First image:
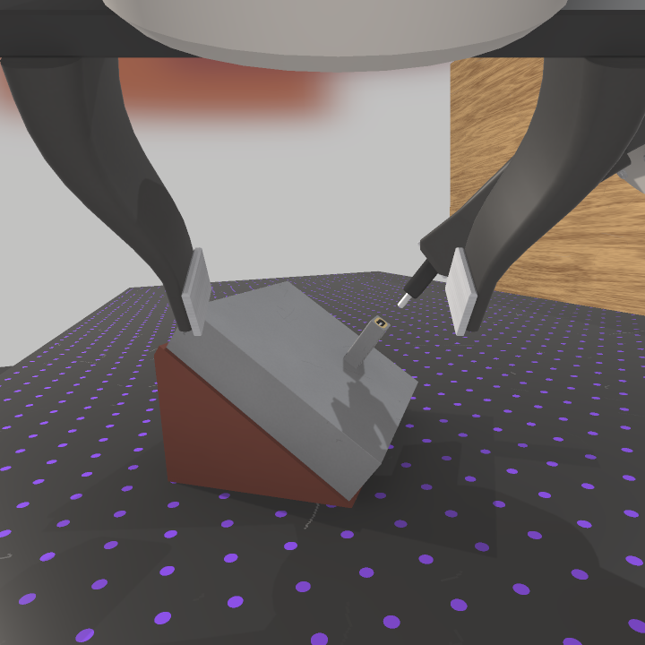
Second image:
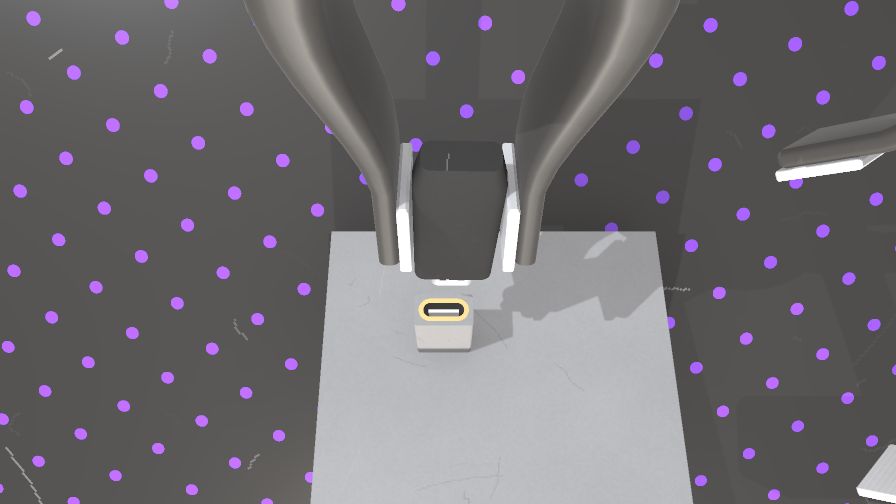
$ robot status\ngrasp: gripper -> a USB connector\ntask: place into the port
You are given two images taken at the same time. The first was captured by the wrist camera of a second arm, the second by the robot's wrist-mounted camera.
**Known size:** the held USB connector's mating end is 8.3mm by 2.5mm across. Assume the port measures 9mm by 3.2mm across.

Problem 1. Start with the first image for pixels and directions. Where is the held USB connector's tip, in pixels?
(401, 305)

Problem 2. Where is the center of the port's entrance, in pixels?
(381, 322)

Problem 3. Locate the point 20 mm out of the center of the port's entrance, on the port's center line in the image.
(409, 284)

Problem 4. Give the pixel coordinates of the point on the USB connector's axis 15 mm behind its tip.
(424, 276)

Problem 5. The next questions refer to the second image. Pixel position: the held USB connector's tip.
(451, 280)

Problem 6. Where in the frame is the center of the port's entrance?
(443, 309)

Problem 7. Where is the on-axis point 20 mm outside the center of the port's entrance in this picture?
(443, 274)

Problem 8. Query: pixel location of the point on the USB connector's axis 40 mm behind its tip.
(460, 173)

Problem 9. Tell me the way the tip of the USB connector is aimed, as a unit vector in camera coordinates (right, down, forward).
[-0.03, 0.45, 0.89]

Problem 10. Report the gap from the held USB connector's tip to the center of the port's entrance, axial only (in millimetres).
11 mm

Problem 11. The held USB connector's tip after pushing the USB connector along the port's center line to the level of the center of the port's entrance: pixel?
(451, 299)

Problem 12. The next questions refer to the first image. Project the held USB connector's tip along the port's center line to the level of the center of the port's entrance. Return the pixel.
(384, 327)

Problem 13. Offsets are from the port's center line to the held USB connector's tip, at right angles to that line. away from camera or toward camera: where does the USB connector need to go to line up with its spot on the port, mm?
away from camera, 2 mm

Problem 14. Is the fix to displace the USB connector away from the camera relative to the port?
Yes

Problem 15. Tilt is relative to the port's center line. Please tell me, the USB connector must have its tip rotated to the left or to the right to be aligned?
To the right.

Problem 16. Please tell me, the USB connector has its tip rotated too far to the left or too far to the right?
Too far to the left.

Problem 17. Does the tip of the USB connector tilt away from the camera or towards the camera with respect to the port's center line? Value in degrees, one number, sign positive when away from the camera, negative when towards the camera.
2

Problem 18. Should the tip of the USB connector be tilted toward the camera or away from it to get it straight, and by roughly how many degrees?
Toward the camera, 2°
